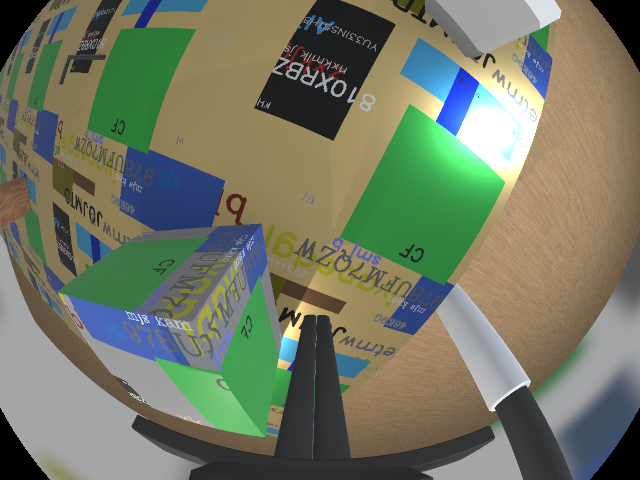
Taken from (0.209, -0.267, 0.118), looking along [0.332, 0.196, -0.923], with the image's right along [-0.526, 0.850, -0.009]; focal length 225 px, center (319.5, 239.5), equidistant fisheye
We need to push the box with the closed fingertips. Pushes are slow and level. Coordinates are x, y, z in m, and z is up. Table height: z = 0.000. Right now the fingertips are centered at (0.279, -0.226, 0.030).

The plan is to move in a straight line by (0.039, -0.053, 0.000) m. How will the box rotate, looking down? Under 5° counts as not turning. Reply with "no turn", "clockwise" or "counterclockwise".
no turn

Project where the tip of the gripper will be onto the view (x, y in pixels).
(205, 317)

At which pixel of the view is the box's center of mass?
(183, 327)

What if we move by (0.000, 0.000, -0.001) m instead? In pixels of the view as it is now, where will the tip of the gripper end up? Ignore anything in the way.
(316, 317)
